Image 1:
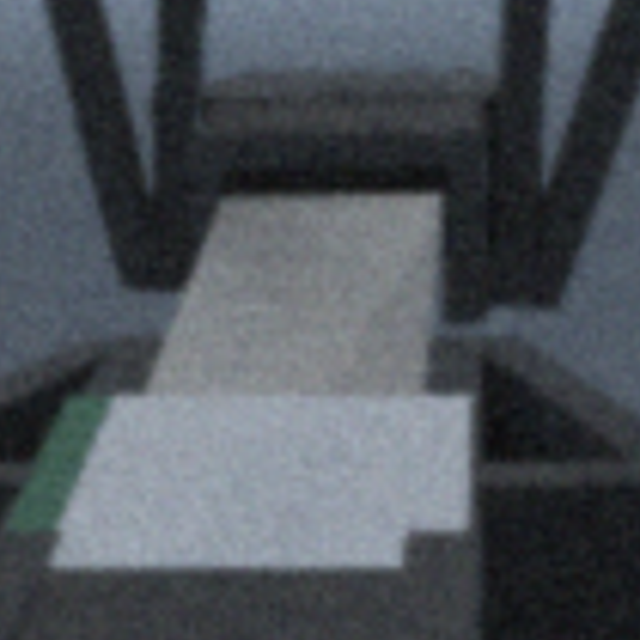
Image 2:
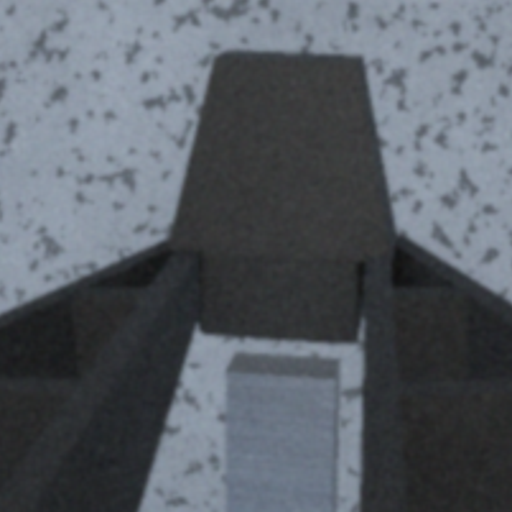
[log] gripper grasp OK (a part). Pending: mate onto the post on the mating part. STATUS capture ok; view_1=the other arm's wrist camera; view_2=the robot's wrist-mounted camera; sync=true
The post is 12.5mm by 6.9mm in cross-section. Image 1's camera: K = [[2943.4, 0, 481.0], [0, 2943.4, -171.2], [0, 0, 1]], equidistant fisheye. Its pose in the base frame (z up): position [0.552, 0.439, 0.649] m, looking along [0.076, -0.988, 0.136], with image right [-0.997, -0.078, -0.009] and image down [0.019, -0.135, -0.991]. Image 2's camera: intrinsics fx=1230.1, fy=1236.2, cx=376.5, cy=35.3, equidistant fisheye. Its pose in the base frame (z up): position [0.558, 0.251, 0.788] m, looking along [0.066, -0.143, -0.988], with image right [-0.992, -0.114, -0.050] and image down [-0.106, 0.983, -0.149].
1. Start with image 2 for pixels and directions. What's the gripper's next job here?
It's lined up and straight, so guide it straight on.
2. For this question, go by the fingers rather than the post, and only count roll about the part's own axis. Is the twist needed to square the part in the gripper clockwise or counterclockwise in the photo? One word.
counterclockwise
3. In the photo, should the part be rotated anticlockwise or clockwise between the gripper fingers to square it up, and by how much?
It should be rotated 4° anticlockwise between the fingers.
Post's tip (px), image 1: (333, 254)
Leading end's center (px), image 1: (338, 231)
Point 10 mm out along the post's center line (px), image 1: (342, 214)
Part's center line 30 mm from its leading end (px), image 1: (362, 127)
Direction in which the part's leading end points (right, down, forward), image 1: [-0.01, 0.11, -0.99]
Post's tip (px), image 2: (283, 365)
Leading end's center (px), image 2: (284, 323)
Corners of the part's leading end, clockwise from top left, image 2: (218, 302), (365, 312), (357, 346), (197, 335)
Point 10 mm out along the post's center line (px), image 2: (285, 282)
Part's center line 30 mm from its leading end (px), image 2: (289, 61)
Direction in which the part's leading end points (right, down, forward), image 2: [-0.03, 0.99, 0.10]
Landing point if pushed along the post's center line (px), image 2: (283, 365)
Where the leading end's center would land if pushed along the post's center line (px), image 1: (333, 252)
